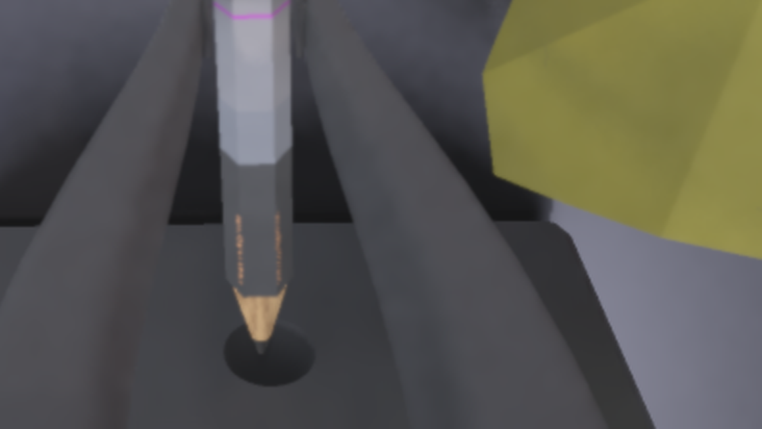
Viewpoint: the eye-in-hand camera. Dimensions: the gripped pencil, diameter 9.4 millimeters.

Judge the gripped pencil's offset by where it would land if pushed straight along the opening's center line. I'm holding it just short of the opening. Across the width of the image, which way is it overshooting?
To the left.
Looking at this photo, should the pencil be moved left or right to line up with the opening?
It should be moved right.
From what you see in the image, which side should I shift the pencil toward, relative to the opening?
The right
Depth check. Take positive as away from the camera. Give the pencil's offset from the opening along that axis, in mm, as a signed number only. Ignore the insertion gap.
-3.1
